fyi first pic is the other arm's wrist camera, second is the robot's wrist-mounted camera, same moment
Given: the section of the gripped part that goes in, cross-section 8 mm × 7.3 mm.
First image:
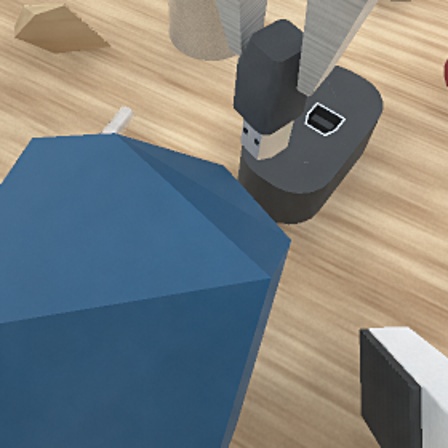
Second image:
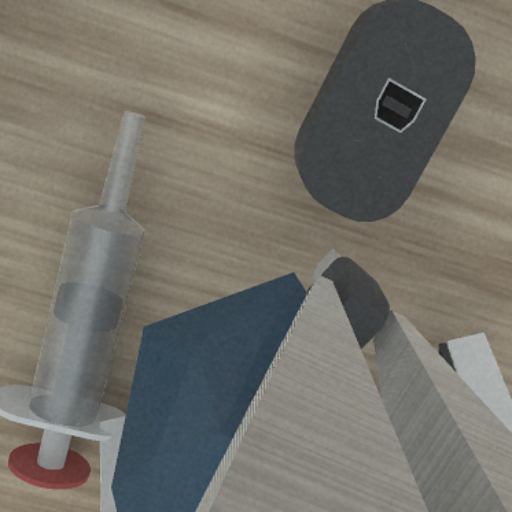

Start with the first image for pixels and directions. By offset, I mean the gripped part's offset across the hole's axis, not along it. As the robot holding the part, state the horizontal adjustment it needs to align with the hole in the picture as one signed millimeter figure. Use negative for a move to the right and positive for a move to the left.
-12.8 mm

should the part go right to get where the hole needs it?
yes

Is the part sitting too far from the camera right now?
No

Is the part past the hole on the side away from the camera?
No

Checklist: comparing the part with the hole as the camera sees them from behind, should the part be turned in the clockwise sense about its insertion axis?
No

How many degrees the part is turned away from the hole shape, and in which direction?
14° clockwise

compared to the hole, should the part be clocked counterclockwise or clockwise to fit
counterclockwise
